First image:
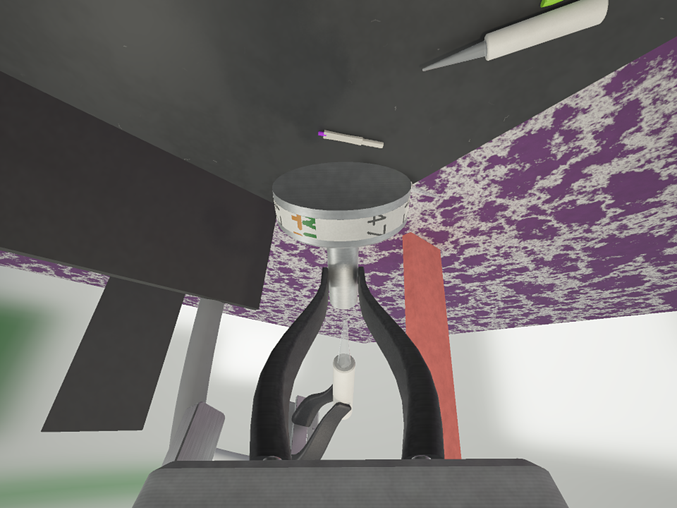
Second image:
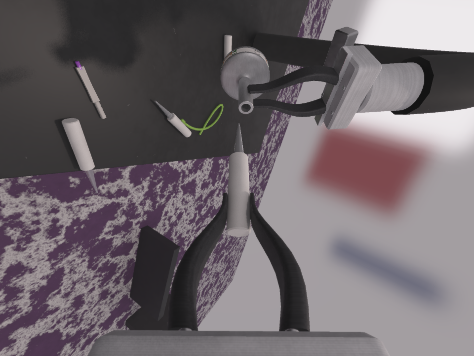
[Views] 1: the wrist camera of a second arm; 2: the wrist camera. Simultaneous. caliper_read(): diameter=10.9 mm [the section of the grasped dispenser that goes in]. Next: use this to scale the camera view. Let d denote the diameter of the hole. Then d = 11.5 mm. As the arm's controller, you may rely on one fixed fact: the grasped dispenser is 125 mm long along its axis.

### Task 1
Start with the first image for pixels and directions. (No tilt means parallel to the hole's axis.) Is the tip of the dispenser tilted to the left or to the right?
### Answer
The tip is tilted to the right.

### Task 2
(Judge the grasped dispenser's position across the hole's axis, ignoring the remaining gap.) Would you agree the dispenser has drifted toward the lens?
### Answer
No

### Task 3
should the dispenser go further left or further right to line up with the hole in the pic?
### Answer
further left

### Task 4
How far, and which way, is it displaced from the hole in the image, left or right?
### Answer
1 mm right

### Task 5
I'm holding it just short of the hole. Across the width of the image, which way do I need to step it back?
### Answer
To the left.
